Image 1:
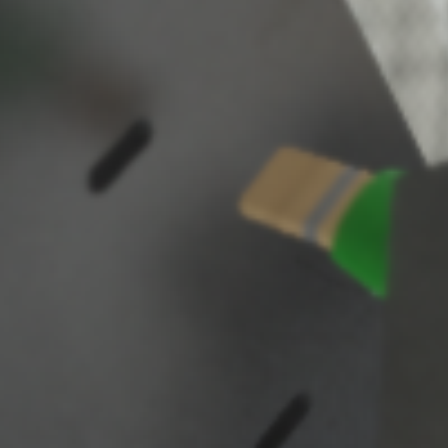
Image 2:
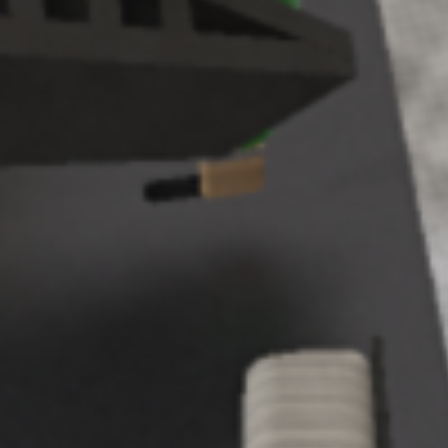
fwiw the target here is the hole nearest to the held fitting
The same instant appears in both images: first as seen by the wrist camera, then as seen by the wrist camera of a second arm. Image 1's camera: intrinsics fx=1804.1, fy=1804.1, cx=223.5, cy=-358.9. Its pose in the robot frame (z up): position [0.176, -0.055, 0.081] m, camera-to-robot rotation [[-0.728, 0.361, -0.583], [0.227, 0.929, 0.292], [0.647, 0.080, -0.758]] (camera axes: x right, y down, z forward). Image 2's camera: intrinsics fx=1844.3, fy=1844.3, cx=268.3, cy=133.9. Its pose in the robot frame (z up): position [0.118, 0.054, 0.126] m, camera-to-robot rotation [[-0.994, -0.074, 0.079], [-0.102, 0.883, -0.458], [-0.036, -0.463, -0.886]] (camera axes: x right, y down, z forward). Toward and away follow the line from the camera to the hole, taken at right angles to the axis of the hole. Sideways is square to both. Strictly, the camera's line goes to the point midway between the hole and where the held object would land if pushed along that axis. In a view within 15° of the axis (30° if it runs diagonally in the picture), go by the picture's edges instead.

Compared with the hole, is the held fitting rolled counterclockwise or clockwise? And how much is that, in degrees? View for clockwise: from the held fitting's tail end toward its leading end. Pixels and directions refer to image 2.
counterclockwise, 2°
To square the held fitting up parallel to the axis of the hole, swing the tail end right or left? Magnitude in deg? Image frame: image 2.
left, 2°
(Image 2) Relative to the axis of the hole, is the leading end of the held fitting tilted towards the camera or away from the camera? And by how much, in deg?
towards, 3°
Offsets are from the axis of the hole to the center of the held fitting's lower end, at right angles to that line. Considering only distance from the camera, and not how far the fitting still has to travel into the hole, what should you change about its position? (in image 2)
Move it farther from the camera
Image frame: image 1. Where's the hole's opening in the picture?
(120, 156)
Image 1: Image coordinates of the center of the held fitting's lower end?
(265, 180)
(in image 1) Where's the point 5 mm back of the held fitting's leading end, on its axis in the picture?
(331, 204)
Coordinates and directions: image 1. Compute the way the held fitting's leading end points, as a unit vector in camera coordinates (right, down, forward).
[-0.65, -0.02, 0.76]
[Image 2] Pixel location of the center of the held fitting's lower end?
(233, 187)
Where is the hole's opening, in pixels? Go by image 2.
(176, 188)
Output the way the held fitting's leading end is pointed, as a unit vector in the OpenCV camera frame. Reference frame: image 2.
[0.00, 0.51, 0.86]
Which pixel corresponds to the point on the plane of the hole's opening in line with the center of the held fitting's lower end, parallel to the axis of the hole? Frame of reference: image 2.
(237, 223)
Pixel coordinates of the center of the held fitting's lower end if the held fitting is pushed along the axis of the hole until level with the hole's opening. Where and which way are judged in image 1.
(195, 147)
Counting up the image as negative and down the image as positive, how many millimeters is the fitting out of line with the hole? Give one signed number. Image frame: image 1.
-2 mm
